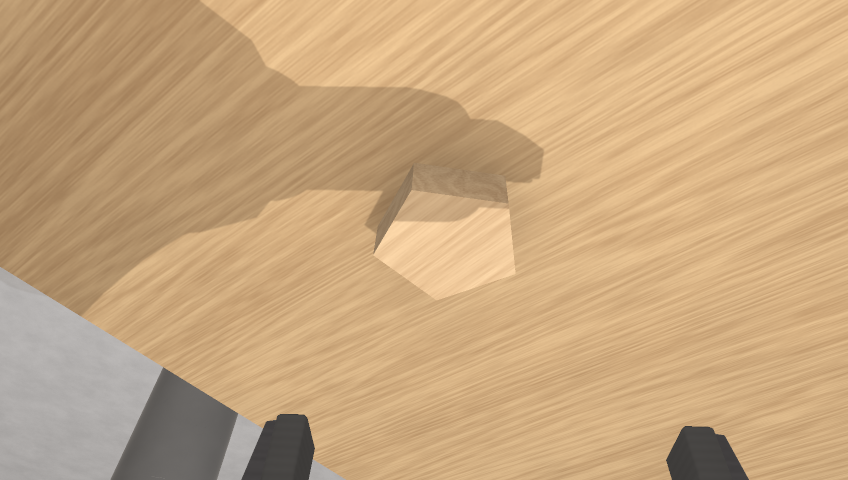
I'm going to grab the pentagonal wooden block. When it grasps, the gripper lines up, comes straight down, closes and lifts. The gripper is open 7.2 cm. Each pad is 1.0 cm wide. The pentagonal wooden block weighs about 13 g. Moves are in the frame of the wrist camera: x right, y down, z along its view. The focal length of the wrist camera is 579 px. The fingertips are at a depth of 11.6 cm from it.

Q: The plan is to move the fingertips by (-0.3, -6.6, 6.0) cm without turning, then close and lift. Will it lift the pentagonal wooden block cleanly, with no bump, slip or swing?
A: No.
